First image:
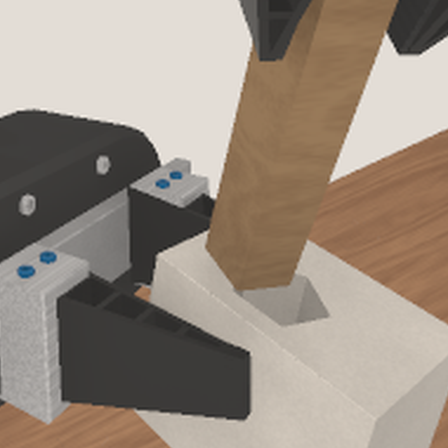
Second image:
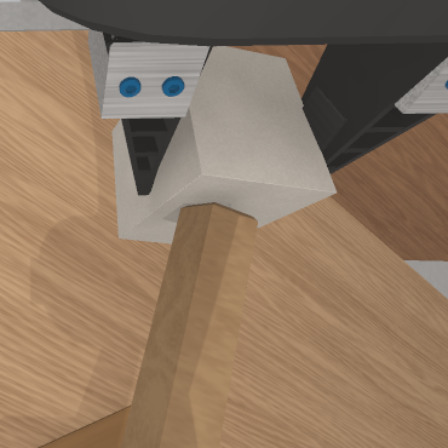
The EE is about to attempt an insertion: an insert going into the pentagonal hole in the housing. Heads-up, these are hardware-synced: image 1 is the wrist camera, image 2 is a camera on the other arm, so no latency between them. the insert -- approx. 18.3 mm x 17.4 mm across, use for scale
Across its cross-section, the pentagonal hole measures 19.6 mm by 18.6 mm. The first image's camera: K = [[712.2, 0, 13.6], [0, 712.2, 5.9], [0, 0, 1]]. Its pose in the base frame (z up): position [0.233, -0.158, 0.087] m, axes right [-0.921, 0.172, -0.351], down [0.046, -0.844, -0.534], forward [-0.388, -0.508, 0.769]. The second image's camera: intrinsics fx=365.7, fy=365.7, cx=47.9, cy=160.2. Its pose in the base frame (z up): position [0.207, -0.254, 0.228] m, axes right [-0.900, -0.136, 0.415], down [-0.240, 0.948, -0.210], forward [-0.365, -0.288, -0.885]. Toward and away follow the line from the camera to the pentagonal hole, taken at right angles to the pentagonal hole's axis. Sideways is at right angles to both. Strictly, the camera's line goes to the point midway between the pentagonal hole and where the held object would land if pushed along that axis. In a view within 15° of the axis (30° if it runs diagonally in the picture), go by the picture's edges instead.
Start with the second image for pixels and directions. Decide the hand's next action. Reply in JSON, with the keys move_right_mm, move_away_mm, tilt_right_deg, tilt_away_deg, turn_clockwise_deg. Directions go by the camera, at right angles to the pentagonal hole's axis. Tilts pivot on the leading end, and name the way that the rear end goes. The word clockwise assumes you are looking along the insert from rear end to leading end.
{"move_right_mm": -5.2, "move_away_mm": 6.7, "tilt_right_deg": 20, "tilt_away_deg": 0, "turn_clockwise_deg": -12}
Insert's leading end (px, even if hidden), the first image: (249, 258)
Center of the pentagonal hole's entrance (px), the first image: (279, 293)
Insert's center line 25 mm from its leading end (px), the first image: (271, 185)
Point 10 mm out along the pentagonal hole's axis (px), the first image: (289, 253)
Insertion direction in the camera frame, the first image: [-0.08, 0.95, 0.31]
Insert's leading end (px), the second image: (219, 214)
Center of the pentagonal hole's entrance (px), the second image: (199, 214)
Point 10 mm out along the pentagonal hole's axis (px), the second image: (205, 249)
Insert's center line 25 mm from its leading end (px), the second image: (199, 311)
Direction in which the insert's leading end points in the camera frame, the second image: [0.35, -0.88, 0.33]
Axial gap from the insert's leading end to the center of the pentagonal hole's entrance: 2.9 mm
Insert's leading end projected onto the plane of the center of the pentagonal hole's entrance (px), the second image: (217, 203)
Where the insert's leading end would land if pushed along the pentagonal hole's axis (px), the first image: (246, 269)

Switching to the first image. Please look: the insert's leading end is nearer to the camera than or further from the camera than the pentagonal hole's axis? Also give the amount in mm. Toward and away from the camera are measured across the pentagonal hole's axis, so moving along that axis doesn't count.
Further, 4.1 mm

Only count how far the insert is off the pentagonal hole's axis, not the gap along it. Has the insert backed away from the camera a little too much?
Yes
